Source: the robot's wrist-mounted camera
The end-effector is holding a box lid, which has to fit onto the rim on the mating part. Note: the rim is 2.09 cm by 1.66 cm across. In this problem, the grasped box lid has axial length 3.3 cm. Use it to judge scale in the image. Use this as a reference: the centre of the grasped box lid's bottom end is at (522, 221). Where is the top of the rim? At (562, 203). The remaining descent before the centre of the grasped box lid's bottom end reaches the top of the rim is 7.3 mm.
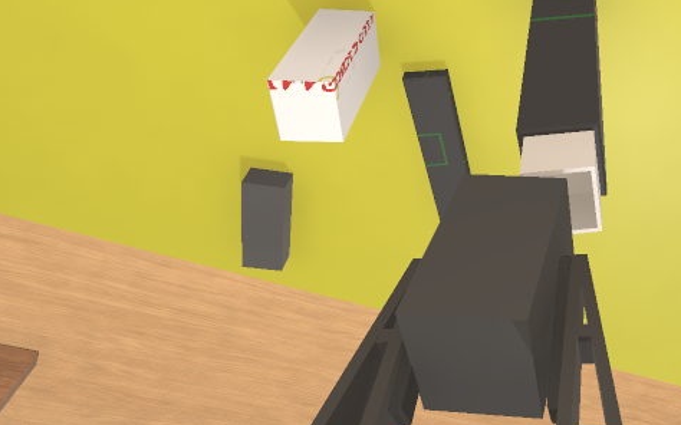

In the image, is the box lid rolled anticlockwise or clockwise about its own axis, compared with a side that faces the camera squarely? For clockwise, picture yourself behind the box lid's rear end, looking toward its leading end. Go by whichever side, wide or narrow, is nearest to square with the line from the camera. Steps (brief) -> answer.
Across its leading end, its midline runs from (473, 219) to (571, 223)
Square to the camera, that would run from (474, 206) to (570, 236)
So it's rolled about 20° anticlockwise
Final answer: Anticlockwise

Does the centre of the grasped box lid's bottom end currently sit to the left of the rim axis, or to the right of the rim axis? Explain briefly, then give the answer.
Leading end at (522, 221), rim at (562, 203)
Gap along the axis ≈ 7.3 mm
Pushed straight on, it lands at (524, 196)
Its miss has a component of 38.2 px to the left
Scale that way ≈ 4.43 px/mm
Offset = 38.2 / 4.43 = 8.6 mm
Final answer: Left

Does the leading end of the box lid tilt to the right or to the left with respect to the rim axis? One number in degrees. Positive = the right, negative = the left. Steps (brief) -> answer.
Leading end at (522, 221)
30 mm back along its center line: (477, 352)
If it were straight, that would be at (509, 357)
The difference has a component of 31.8 px to the left
At about 5.91 px/mm, that's 31.8 / 5.91 = 5.4 mm
Its rear end leans asin(5.4 / 30) = 10° that way, so its leading end points to the right
Final answer: +10

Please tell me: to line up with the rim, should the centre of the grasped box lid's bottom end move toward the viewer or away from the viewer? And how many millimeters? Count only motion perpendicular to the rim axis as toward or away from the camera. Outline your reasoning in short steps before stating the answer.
Leading end at (522, 221), rim at (562, 203)
Gap along the axis ≈ 7.3 mm
Pushed straight on, it lands at (524, 196)
Its miss has a component of 6.8 px toward the viewer
Scale that way ≈ 3.16 px/mm
Offset = 6.8 / 3.16 = 2.2 mm
Final answer: 2.2 mm away
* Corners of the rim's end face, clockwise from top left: (519, 173), (595, 166), (602, 231), (532, 238)
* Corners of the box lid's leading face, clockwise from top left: (464, 172), (567, 177), (575, 266), (481, 261)
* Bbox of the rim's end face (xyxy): [519, 166, 602, 238]
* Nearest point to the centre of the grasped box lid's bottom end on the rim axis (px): (561, 228)
